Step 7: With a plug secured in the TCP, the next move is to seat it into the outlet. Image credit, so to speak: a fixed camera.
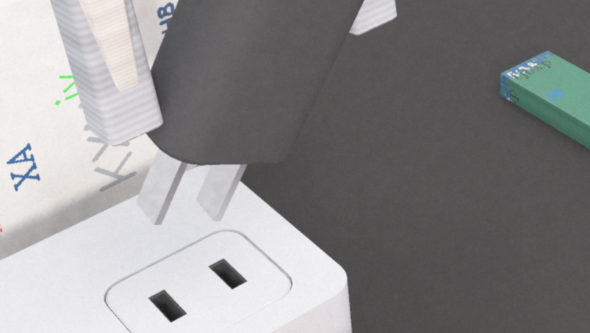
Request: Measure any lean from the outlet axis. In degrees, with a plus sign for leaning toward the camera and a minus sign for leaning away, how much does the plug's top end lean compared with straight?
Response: -2°
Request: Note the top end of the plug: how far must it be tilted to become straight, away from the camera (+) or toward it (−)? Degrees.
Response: -2°
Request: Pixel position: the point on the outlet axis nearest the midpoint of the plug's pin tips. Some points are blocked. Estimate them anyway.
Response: [183, 218]
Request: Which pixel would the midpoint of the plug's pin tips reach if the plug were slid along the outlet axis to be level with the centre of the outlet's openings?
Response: [192, 284]
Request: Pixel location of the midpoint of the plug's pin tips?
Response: [178, 213]
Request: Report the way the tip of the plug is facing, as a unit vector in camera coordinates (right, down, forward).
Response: [-0.40, 0.80, 0.44]
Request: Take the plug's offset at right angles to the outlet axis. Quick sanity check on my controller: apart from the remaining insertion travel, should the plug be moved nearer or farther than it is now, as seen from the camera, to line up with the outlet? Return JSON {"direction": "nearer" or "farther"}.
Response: {"direction": "nearer"}
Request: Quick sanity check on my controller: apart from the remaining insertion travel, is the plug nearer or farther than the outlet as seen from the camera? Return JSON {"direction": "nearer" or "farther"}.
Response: {"direction": "farther"}
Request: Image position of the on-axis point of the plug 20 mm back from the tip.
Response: [220, 117]
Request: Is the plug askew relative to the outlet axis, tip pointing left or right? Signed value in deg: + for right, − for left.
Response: -30
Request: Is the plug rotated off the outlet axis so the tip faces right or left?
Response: Left
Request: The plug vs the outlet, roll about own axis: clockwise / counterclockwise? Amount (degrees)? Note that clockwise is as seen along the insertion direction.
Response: 1 degree counterclockwise
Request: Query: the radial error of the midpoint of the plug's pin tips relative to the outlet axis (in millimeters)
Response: 2
